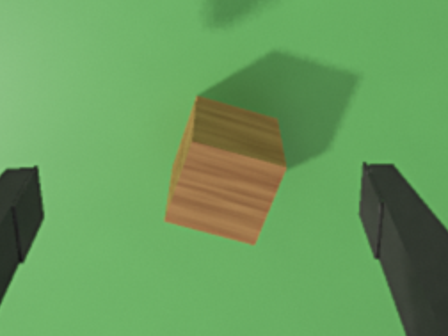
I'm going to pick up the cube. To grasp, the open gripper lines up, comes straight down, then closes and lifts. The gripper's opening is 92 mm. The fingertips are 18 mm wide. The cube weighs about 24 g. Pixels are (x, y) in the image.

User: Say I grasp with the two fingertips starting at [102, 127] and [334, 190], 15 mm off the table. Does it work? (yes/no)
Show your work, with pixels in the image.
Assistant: Way in: clear.
The fingers overlap it by 19 mm from their tips.
Width at the pads: 33 mm
Once gripped, the pads press on it head-on.
Weight: about 24 g
Center of mass: [224, 167], 2 mm horizontally from the middle of where it's gripped
The pads can hold that.
Answer: yes
